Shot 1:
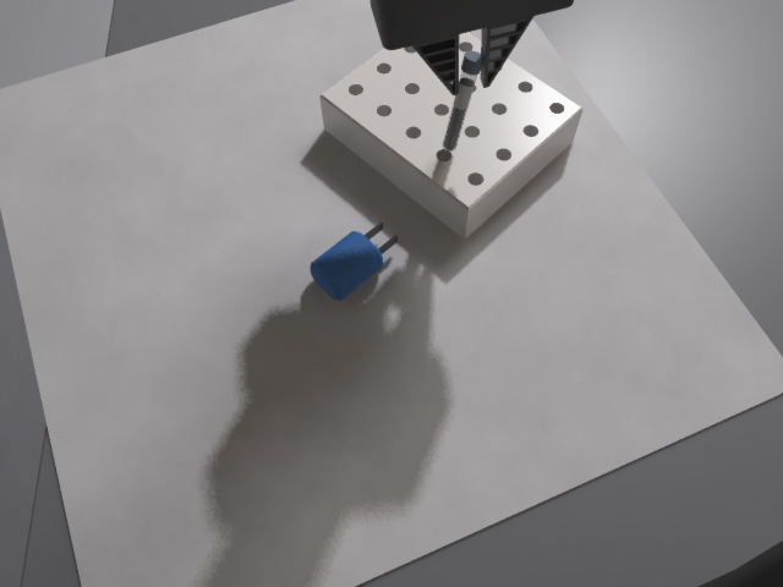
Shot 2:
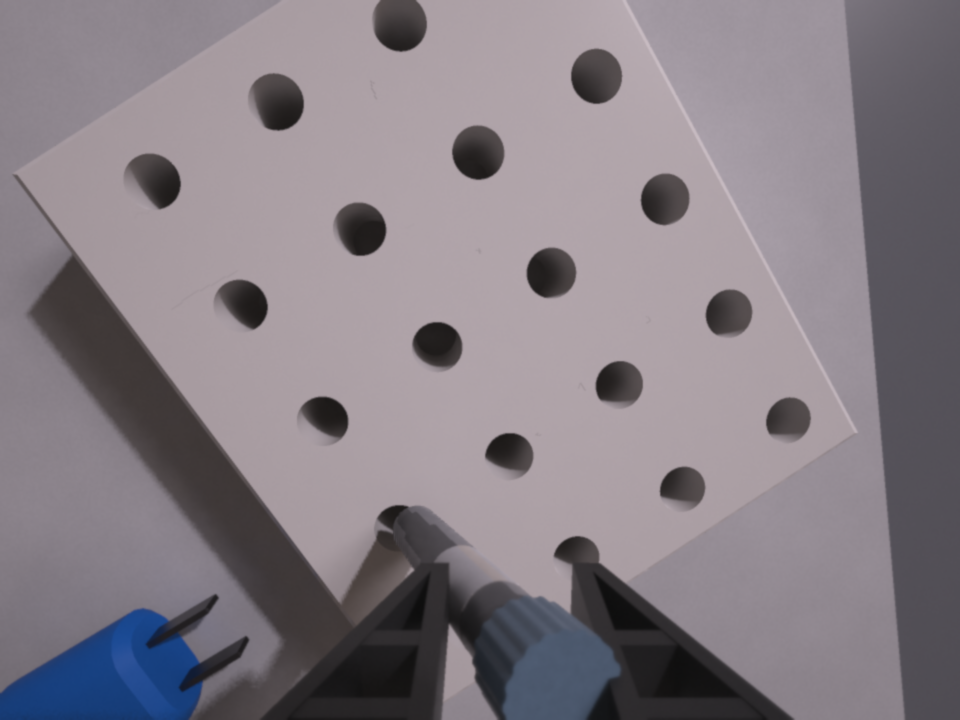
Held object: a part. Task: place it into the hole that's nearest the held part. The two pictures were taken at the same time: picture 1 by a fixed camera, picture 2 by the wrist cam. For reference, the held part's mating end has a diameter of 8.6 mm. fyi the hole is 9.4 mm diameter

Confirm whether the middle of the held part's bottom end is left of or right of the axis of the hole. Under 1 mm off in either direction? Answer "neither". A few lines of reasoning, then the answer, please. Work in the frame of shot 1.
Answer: Tip at (448, 147), hole at (443, 155)
Gap along the axis ≈ 4.1 mm
Pushed straight in, it lands at (448, 152)
Its miss has a component of 4.2 px right
Scale that way ≈ 1.67 px/mm
Offset = 4.2 / 1.67 = 2.5 mm
Final answer: right
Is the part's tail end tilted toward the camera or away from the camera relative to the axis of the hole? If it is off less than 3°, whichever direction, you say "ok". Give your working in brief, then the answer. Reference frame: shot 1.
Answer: If it were straight, the part would be seen about 40° from end-on
It's seen about 54° from end-on
Its tail end leans 54 - 40 = 14° away from the camera, so its tip points toward the camera
Final answer: away
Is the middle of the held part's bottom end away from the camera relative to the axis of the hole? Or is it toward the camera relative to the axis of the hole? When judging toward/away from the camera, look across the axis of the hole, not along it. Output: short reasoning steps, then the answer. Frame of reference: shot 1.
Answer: Shot 1: tip at (448, 147), hole at (443, 155)
Shot 2: tip at (415, 528), hole at (399, 528)
Let g be the gap along the axis, d the offset away from shot 1's camera, and s the offset to the right in shot 1
s ≈ 2.5 mm
In shot 1 it looks 4.6 mm out along the axis: 0.63 g + 0.78 d = 4.6
In shot 2 it looks -0.3 mm out along the axis: 0.4 g - 0.9 d + 0.16 s = -0.3
Solving: g = 4.1 mm, d = 2.6 mm
Final answer: away
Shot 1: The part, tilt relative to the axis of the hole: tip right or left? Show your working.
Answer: Tip at (448, 147)
50 mm back along its center line: (469, 74)
If it were straight, that would be at (453, 87)
The difference has a component of 14.6 px right
At about 1.85 px/mm, that's 14.6 / 1.85 = 7.9 mm
Its tail end leans asin(7.9 / 50) = 9° that way, so its tip points left
Final answer: left
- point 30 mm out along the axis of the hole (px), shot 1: (446, 121)
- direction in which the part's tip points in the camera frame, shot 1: [-0.17, 0.65, 0.74]
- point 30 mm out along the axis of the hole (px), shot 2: (387, 618)
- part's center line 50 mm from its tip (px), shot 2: (513, 639)
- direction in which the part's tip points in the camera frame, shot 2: [-0.31, 0.06, 0.95]
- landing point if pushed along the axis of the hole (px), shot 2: (415, 519)
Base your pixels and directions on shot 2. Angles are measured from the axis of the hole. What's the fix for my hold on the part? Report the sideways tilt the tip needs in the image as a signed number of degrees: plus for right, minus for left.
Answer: 12°
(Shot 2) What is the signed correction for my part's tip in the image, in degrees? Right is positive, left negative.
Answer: 12°
